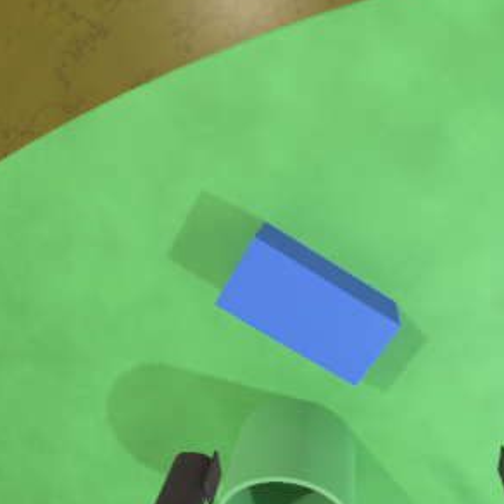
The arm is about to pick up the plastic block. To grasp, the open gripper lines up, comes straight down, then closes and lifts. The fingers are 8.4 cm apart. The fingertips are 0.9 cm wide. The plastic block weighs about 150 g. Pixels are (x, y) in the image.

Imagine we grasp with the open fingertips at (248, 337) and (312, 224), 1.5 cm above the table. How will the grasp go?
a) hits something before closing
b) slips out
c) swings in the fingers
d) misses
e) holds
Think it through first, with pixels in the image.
Way in: clear.
The fingers overlap it by 2.3 cm from their tips.
Width at the pads: 4.7 cm
Once gripped, the pads press on it head-on.
Weight: about 150 g
Center of mass: (309, 303), 2.2 cm horizontally from the middle of where it's gripped
The pads can hold that.
Answer: e
